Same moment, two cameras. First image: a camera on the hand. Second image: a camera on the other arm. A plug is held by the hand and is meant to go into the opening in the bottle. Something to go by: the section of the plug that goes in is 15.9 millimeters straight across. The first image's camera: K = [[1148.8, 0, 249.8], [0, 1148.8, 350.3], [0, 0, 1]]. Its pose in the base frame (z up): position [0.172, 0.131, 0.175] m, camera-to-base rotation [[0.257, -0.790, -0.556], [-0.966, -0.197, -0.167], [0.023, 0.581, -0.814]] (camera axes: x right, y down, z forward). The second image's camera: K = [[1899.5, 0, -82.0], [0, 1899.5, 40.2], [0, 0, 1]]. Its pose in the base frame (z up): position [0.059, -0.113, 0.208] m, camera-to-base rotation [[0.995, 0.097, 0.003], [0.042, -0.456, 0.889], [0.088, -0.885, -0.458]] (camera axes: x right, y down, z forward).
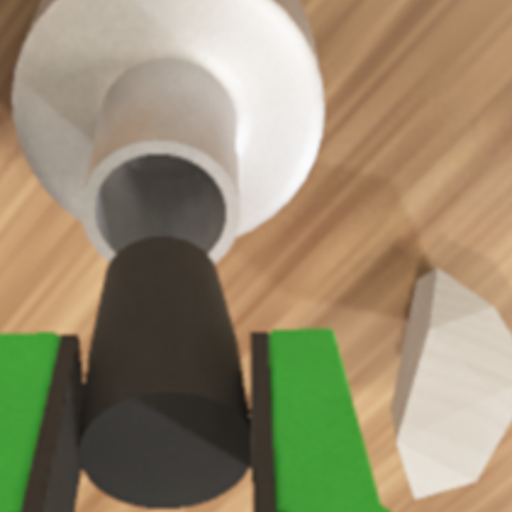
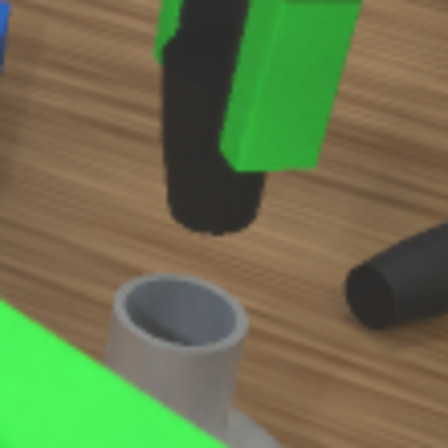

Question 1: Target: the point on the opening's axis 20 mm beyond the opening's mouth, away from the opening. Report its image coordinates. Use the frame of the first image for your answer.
(153, 300)
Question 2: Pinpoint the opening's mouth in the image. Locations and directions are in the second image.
(180, 311)
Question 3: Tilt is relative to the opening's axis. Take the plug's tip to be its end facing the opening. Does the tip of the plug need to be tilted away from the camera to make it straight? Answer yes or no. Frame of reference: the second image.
no
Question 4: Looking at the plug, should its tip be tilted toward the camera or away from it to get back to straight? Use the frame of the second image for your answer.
toward
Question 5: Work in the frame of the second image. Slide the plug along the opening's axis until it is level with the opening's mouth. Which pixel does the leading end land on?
(193, 314)
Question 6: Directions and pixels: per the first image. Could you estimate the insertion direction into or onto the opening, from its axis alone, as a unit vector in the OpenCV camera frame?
[-0.02, -0.58, 0.81]
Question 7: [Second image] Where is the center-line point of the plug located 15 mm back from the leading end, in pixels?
(218, 121)
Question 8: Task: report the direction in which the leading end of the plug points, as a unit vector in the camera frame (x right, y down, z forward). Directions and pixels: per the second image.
[0.03, 0.85, 0.53]
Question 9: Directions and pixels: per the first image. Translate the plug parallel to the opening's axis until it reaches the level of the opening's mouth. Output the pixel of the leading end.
(167, 202)
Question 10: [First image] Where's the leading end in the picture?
(161, 281)
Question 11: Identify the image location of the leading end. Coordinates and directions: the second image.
(213, 207)
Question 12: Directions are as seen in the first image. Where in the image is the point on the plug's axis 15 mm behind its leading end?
(164, 375)
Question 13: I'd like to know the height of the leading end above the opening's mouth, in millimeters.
18.7 mm
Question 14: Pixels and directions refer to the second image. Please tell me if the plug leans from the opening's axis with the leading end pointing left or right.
right
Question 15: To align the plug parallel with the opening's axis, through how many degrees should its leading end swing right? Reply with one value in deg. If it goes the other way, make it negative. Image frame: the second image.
-6
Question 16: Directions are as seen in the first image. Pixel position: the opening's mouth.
(160, 213)
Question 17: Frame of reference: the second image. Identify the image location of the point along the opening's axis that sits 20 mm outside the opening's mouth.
(201, 197)
